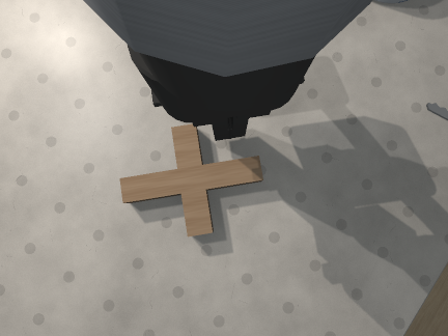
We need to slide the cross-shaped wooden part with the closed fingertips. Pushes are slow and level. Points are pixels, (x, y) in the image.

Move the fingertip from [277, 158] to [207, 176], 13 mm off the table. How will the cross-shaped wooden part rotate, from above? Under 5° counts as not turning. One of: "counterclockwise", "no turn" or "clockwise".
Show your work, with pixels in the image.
In the image, it goes mostly left.
The center of mass is at [192, 180].
The push's line passes through the center of mass.
Pushing left, through the center of mass, slides it with almost no turn.
Answer: no turn
